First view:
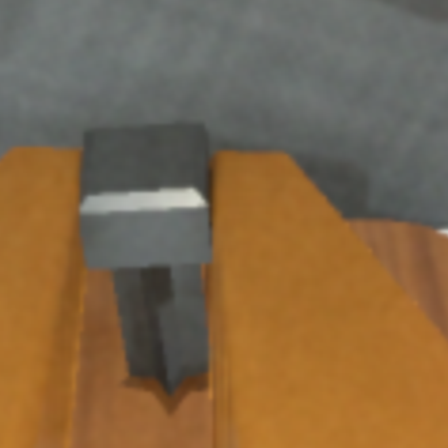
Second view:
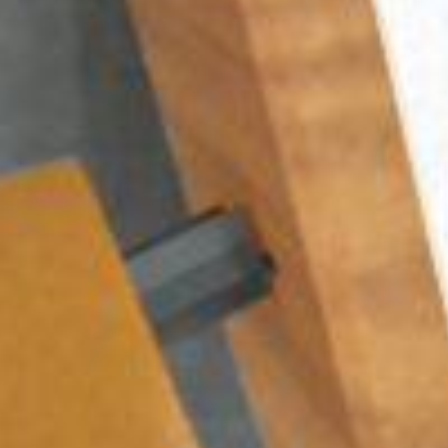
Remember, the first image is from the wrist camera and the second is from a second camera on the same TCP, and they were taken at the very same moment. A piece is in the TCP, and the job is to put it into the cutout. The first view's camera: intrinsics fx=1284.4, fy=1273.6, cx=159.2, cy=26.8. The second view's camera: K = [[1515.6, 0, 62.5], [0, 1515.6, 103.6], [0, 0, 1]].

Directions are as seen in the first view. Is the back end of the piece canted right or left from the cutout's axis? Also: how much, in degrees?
Left, 7 deg
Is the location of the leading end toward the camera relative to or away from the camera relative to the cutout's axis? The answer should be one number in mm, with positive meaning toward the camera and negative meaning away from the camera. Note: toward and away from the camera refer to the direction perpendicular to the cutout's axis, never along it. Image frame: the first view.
-1
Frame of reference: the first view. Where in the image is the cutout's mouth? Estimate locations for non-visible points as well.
[170, 372]
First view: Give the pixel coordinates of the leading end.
[170, 363]
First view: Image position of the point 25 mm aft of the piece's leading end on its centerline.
[143, 165]
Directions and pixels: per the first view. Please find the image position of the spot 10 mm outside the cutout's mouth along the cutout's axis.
[172, 299]
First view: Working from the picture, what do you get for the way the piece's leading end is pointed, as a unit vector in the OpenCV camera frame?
[0.10, 0.82, 0.56]
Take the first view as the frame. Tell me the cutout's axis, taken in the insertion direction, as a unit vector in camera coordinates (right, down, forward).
[-0.02, 0.82, 0.57]
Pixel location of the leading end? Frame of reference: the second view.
[246, 245]
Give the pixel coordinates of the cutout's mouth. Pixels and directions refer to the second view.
[256, 246]
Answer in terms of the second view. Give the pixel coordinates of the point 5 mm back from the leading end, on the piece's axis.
[187, 275]
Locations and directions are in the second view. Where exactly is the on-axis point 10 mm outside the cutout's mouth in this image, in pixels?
[132, 293]
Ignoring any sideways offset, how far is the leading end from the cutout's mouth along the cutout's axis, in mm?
1 mm
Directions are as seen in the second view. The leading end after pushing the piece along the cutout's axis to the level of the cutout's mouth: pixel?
[253, 242]
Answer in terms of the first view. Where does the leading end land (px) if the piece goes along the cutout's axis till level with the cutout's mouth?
[170, 367]
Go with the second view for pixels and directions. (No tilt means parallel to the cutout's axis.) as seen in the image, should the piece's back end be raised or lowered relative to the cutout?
it should be raised.
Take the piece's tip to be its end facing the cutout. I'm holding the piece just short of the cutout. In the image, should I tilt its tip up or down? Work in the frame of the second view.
Down
